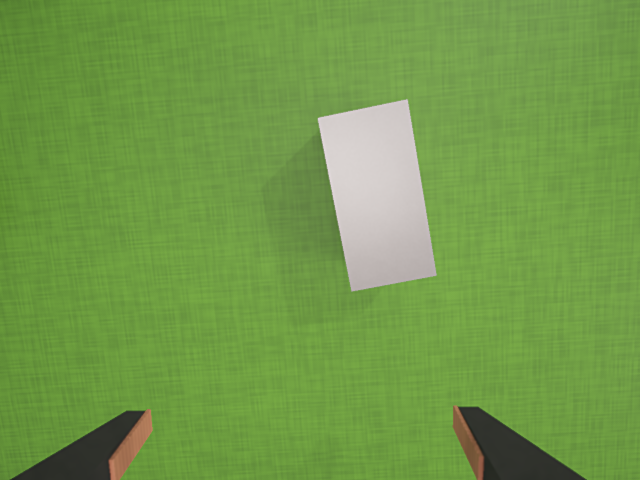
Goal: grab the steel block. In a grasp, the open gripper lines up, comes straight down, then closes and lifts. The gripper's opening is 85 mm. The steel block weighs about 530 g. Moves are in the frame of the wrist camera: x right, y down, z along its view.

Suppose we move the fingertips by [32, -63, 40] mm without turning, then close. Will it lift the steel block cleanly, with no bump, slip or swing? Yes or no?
Yes
